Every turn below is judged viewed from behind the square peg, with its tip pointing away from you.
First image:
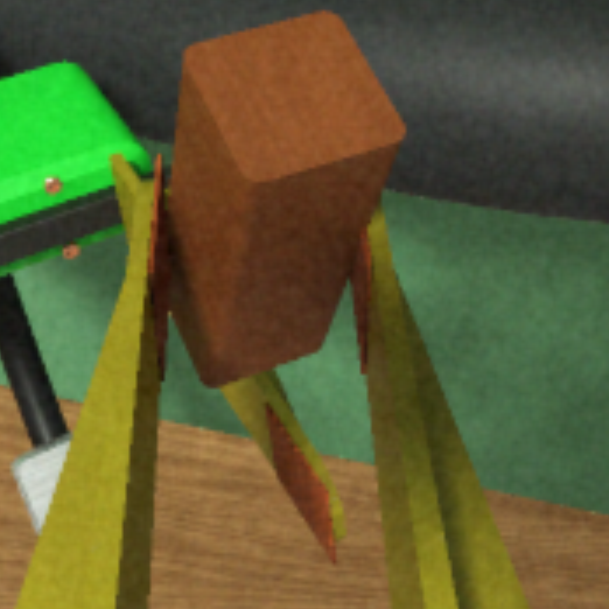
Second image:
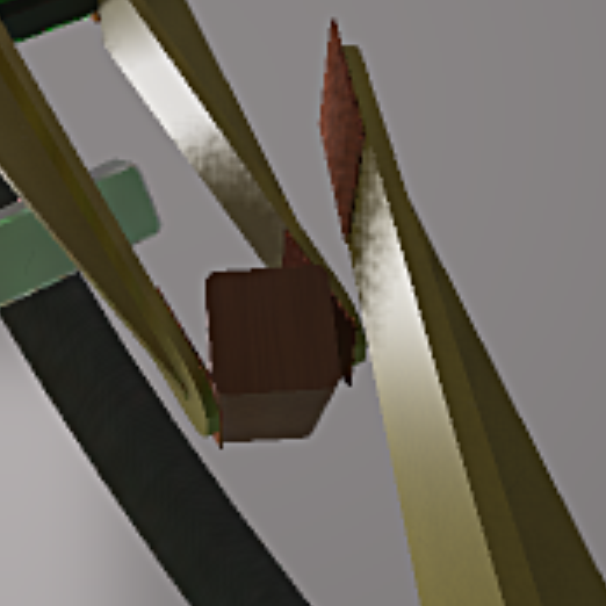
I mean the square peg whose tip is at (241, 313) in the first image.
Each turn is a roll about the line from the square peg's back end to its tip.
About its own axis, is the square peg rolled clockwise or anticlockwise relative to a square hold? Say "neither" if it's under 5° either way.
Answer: anticlockwise
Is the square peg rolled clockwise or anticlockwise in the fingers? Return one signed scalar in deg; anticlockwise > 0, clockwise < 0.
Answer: +22
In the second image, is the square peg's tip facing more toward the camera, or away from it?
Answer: toward
